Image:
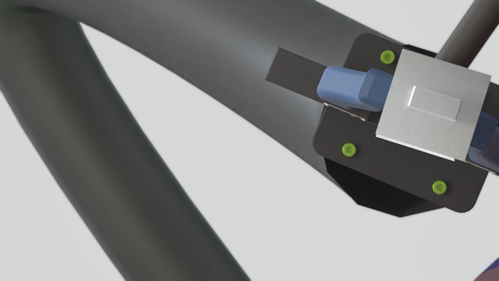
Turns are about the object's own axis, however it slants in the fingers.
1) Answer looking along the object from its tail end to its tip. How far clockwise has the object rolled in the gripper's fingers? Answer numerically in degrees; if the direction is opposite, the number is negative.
5
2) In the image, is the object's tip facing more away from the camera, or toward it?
toward
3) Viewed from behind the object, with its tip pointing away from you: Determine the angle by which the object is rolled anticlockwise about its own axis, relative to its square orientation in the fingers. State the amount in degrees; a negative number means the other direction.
-5
